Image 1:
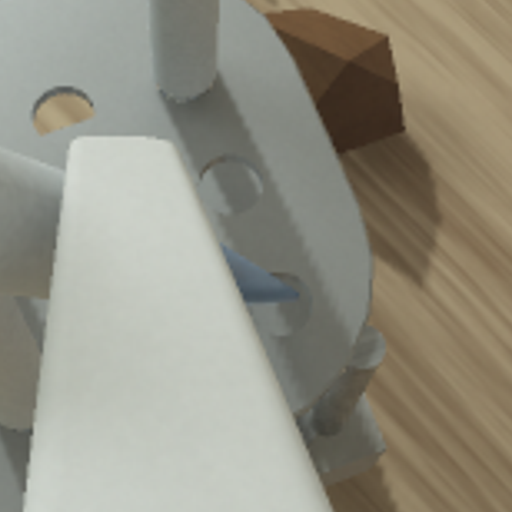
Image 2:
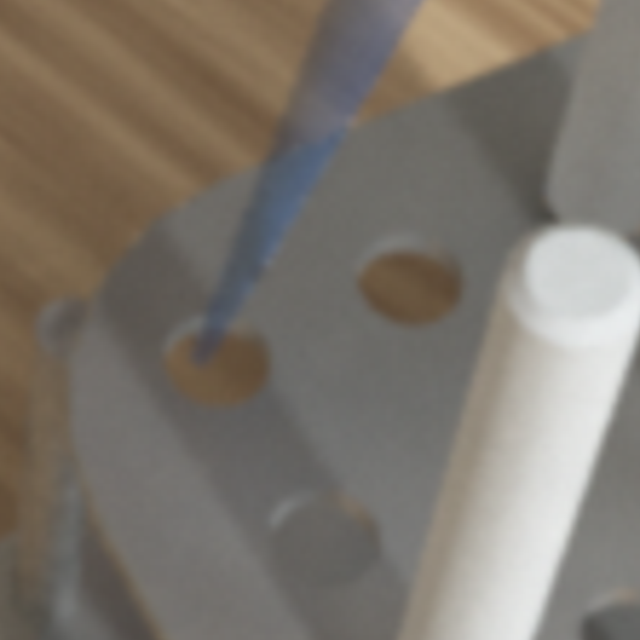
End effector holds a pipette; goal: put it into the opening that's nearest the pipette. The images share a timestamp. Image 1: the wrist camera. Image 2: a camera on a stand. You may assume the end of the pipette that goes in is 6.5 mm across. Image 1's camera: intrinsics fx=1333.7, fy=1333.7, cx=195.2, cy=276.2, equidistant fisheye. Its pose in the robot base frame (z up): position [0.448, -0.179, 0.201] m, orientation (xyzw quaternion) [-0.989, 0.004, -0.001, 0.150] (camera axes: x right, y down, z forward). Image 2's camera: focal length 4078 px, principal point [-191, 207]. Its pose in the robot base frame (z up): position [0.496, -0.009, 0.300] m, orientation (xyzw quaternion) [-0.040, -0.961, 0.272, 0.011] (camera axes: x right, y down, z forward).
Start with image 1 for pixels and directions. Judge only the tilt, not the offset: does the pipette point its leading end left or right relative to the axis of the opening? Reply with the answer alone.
Right
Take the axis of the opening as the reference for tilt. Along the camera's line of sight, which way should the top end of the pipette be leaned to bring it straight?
Away from the camera
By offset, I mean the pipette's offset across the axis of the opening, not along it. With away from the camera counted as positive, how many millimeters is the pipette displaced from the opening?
1 mm
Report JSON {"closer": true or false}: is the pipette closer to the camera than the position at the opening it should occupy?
{"closer": false}
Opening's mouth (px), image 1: [279, 303]
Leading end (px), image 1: [294, 296]
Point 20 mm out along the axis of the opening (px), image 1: [292, 243]
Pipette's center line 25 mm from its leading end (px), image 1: [236, 281]
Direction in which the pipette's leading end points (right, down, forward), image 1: [0.28, 0.07, 0.96]
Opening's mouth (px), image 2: [218, 359]
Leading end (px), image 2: [198, 359]
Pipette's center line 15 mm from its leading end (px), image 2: [274, 201]
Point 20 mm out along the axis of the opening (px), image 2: [245, 201]
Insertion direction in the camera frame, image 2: [0.00, 0.52, 0.85]
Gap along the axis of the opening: 0.001 m
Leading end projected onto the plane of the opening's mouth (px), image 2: [197, 367]
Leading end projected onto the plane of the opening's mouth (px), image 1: [293, 299]
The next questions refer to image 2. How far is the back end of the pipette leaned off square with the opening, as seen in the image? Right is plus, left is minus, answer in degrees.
12°
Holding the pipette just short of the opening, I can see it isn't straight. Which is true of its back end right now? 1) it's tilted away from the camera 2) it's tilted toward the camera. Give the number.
1
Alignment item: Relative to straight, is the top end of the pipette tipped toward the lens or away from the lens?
The top end is tipped 17° away from the lens.
